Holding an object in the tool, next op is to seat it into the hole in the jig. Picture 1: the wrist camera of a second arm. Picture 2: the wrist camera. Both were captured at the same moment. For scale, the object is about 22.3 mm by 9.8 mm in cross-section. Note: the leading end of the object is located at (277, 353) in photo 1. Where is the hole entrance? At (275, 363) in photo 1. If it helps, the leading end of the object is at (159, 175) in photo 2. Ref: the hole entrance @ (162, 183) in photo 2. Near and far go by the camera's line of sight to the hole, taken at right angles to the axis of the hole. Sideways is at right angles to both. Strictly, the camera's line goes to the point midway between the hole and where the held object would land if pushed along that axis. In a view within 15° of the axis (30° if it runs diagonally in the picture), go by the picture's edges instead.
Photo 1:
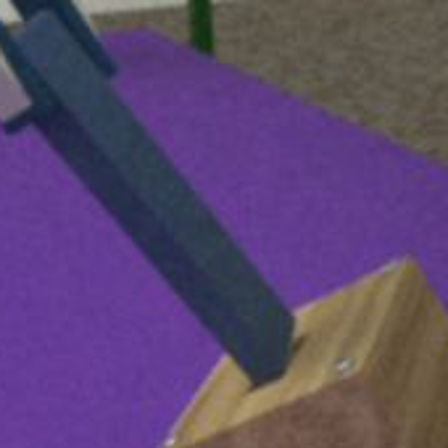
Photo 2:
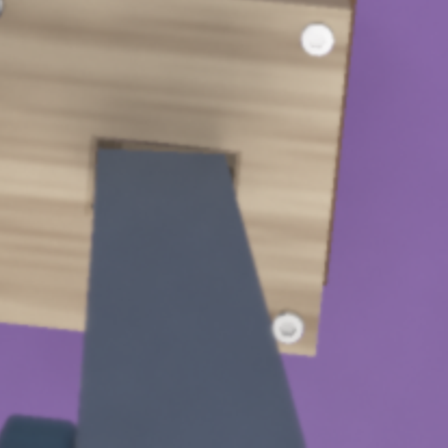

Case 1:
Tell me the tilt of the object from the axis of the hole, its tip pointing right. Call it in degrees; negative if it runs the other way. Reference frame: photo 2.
-10
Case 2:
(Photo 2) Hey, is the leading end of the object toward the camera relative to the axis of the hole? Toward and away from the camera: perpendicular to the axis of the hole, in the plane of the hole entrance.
yes
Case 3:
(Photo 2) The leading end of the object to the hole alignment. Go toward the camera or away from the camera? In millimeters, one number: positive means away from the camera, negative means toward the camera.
2
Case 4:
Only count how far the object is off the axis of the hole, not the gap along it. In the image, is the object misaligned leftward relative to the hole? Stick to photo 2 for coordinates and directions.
Yes
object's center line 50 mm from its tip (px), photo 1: (160, 210)
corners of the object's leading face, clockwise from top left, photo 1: (273, 337), (295, 326), (282, 371), (259, 382)
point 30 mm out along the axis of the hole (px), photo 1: (214, 270)
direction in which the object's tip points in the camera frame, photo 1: [0.55, 0.72, 0.42]
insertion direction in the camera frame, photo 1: [0.51, 0.82, 0.27]
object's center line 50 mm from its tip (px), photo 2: (172, 315)
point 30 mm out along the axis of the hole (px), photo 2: (133, 252)
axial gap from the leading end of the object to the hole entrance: 2 mm
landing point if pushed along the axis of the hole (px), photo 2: (161, 172)
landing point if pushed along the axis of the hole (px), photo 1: (281, 360)
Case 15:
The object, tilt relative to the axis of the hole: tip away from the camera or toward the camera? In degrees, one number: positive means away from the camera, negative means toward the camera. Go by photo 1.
9
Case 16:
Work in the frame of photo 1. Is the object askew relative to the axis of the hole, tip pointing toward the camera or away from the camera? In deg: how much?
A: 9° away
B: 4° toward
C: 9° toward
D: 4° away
A
